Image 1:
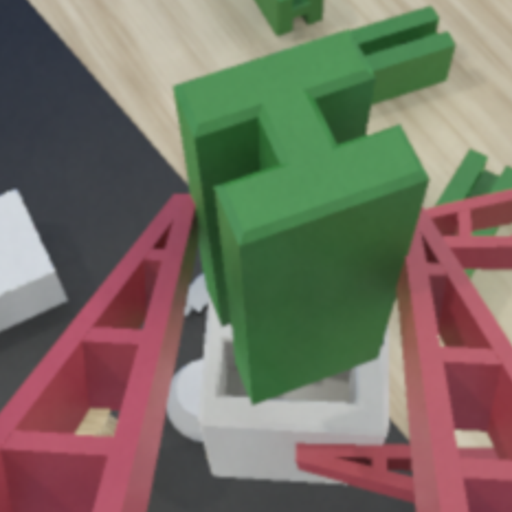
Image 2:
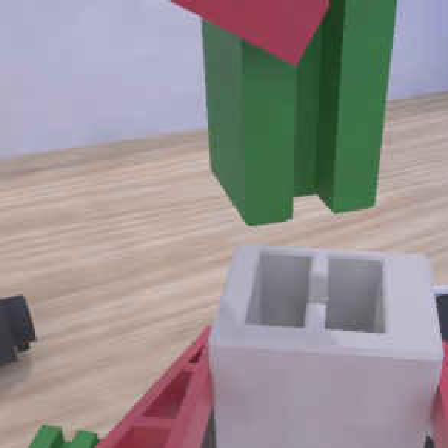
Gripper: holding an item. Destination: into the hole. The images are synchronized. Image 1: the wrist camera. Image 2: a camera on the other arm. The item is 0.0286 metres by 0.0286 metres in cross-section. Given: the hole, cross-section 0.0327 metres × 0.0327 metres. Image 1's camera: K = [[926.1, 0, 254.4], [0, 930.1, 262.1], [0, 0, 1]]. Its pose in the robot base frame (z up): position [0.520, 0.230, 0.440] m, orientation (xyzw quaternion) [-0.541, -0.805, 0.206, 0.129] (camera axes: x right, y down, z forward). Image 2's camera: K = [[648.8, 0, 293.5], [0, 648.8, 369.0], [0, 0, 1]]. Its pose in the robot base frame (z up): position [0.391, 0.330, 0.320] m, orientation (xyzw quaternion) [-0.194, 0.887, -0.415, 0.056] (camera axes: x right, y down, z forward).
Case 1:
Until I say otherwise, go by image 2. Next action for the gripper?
Turn the item 25 deg clockwise, as seen from its tail end. Shift the item 8 mm to the right. Then guide it straight in.
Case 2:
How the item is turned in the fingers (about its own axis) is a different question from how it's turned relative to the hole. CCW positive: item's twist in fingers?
+25°
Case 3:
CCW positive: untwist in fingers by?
-25°
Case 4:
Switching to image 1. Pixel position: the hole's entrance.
(290, 334)
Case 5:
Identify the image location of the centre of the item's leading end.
(290, 324)
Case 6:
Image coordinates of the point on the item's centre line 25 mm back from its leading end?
(292, 276)
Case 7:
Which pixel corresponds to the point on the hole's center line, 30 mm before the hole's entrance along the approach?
(292, 283)
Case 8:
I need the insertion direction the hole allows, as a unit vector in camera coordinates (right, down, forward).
[0.02, 0.44, 0.90]
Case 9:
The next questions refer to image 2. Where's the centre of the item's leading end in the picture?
(289, 191)
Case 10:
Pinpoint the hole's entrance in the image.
(317, 287)
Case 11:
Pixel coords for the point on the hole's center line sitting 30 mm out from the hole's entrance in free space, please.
(324, 172)
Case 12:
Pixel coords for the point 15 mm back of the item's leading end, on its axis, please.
(290, 124)
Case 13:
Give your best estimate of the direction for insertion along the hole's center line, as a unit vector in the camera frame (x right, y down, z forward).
[-0.02, 0.76, 0.65]
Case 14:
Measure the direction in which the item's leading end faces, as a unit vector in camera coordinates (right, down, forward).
[-0.02, 0.76, 0.64]
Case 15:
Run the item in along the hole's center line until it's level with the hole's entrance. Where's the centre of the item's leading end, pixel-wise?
(287, 286)
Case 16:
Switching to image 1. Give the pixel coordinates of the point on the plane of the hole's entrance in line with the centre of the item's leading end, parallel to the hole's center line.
(288, 364)
